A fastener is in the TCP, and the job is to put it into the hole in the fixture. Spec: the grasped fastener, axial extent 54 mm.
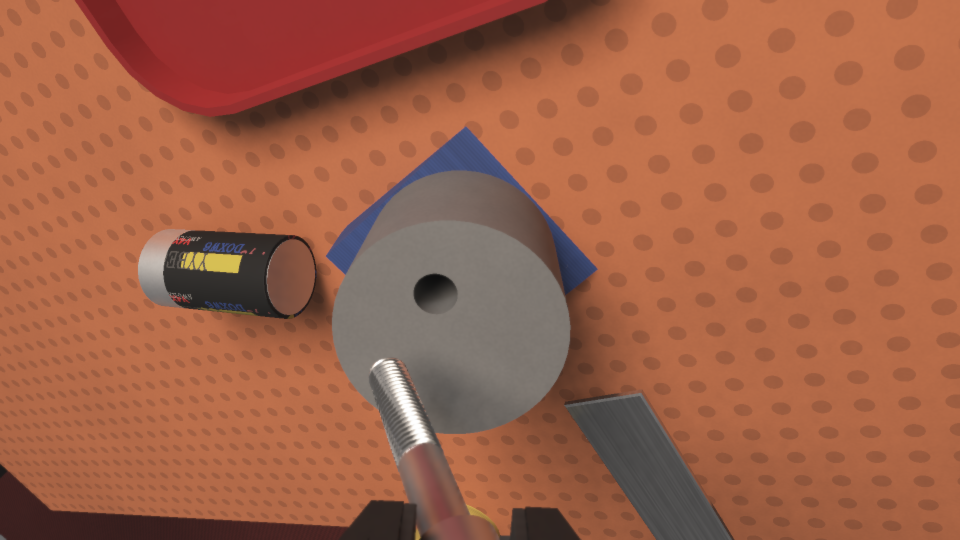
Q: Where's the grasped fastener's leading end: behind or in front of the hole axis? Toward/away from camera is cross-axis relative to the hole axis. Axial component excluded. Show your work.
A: Tip at (387, 373), hole at (435, 294)
Gap along the axis ≈ 14.7 mm
Pushed straight in, it lands at (398, 339)
Its miss has a component of 52.9 px away from the viewer
Scale that way ≈ 4.19 px/mm
Offset = 52.9 / 4.19 = 12.6 mm
Answer: Behind
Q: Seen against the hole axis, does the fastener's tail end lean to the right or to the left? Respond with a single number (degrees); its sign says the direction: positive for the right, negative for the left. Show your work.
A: Tip at (387, 373)
30 mm back along its center line: (424, 470)
If it were straight, that would be at (358, 472)
The difference has a component of 63.7 px to the right
At about 6.32 px/mm, that's 63.7 / 6.32 = 10.1 mm
Its tail end leans asin(10.1 / 30) = 20° that way, so its tip points to the left
Answer: 20
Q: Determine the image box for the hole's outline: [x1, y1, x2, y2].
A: [413, 273, 457, 314]
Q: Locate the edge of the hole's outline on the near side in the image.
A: (440, 274)
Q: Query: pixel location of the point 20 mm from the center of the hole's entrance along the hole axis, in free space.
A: (425, 338)
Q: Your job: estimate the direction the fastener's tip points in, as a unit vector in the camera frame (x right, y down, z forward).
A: [-0.32, -0.37, 0.87]
